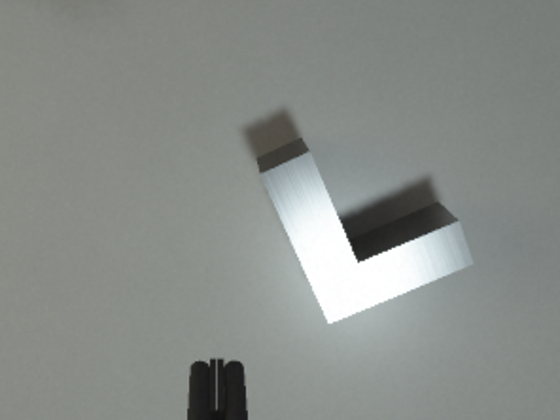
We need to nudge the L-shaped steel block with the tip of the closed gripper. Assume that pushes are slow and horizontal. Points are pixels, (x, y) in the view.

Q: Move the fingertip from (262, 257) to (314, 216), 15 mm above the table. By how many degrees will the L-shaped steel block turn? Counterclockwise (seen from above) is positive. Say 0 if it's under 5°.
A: -22

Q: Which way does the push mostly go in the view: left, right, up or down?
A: right
